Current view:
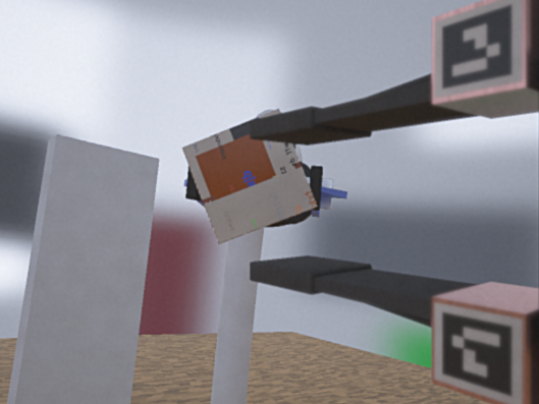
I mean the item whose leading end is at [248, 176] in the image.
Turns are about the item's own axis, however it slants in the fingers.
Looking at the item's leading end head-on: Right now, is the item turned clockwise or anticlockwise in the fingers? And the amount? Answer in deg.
26 degrees anticlockwise

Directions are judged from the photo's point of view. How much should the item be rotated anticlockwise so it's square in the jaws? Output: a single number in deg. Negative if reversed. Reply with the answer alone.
-26

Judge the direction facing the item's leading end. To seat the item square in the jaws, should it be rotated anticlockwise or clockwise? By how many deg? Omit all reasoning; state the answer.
26 degrees clockwise
